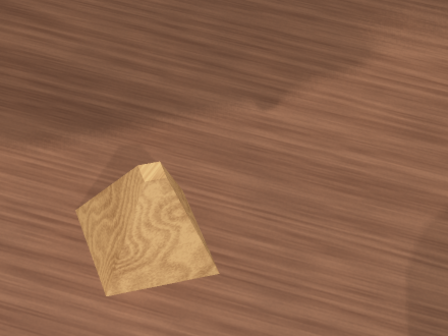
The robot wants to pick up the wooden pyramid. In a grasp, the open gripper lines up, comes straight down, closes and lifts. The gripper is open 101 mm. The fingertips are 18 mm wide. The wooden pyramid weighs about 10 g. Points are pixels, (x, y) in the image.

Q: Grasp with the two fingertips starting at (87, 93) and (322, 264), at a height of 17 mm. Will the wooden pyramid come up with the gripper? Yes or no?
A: No
